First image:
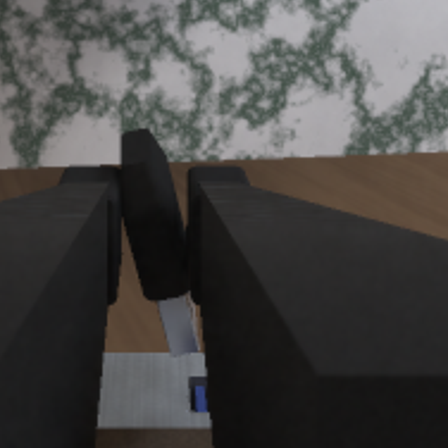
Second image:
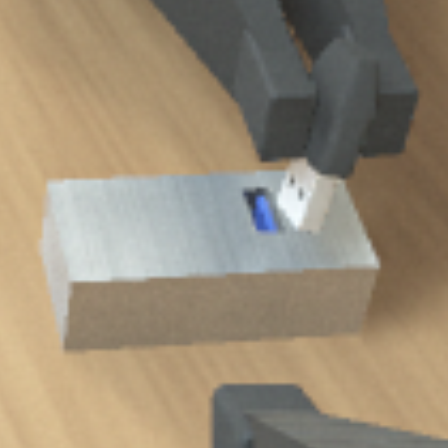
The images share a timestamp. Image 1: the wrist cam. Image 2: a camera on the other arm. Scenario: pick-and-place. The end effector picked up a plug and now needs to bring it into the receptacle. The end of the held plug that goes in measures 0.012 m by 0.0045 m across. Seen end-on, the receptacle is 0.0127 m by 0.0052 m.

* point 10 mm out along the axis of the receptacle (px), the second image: (271, 170)
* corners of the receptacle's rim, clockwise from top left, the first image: (187, 377), (221, 377), (227, 412), (190, 412)
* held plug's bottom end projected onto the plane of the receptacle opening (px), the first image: (183, 369)
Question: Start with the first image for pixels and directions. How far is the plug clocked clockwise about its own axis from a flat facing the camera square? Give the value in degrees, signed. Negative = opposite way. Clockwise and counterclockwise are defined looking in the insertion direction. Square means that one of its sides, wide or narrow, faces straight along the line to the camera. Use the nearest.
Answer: 5
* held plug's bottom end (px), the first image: (183, 332)
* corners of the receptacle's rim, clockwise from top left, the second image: (241, 189), (268, 188), (284, 232), (257, 233)
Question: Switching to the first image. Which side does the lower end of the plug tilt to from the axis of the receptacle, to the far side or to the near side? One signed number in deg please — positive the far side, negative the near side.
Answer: 17
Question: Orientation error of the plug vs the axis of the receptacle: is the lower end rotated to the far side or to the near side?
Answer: far side
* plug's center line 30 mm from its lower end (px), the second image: (351, 65)
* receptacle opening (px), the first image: (207, 393)
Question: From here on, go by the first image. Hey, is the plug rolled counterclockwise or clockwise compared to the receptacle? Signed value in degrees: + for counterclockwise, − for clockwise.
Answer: 0
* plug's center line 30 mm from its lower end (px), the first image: (139, 163)
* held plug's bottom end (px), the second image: (297, 217)
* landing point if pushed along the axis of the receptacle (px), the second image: (292, 242)
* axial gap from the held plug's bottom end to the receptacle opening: 6.2 mm
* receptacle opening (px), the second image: (263, 210)
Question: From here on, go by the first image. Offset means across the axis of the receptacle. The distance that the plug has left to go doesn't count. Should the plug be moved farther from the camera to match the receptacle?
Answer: No
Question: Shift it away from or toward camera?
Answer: Toward
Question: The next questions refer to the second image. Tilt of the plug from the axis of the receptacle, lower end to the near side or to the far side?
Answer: near side
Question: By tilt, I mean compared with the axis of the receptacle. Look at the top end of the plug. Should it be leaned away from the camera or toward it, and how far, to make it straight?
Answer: Toward the camera, 20 degrees
